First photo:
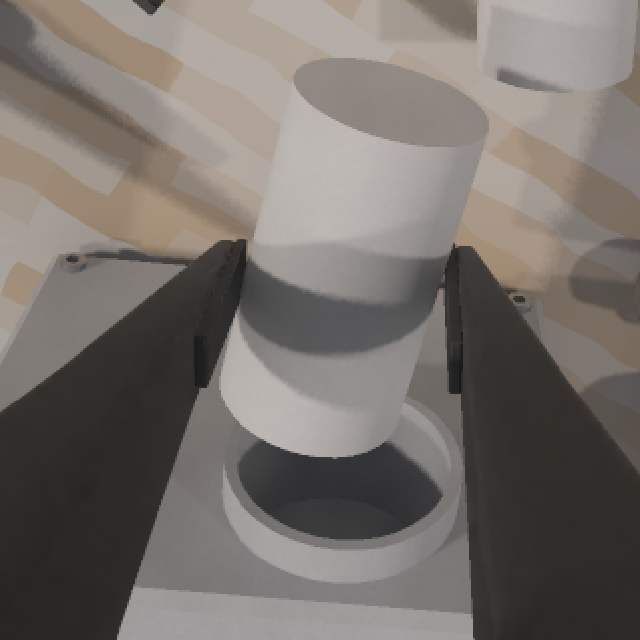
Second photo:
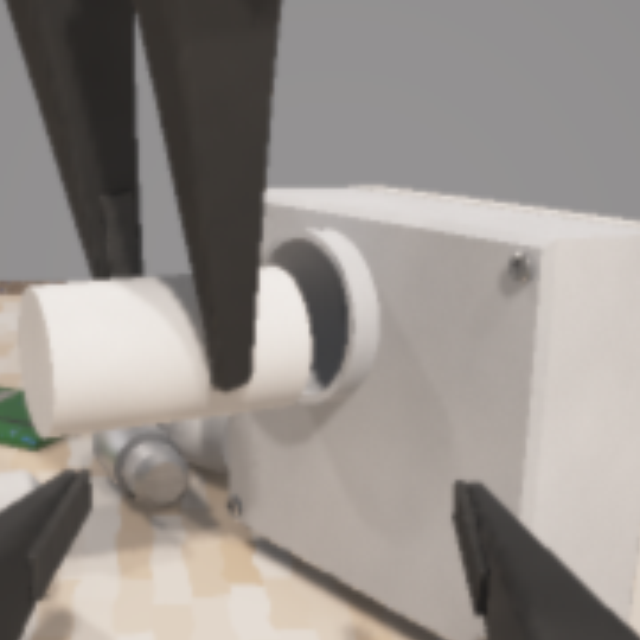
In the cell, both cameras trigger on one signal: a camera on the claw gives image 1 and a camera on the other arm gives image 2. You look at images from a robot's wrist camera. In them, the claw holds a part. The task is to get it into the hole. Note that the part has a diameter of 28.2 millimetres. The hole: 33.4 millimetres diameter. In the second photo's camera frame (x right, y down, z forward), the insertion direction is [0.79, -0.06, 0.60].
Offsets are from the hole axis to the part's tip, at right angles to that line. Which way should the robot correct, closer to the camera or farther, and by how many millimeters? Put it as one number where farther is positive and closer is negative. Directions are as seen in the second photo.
+5.5 mm
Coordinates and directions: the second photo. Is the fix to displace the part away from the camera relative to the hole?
Yes
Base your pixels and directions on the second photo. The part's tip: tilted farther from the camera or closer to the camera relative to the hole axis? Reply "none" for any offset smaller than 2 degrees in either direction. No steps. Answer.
closer
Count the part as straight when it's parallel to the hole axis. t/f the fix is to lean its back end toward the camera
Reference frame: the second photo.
true
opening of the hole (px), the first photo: (344, 456)
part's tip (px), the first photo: (310, 393)
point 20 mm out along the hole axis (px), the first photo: (355, 350)
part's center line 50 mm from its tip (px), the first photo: (391, 101)
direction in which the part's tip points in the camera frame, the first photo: [-0.26, 0.91, 0.32]
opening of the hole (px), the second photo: (300, 317)
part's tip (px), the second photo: (278, 336)
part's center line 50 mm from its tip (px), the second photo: (36, 362)
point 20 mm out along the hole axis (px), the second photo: (219, 324)
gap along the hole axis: 0.96 cm
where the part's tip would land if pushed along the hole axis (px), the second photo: (317, 332)
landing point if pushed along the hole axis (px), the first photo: (306, 443)
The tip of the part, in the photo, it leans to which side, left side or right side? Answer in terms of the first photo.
left
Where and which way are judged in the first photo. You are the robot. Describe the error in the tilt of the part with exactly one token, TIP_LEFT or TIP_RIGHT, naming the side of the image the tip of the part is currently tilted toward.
TIP_LEFT
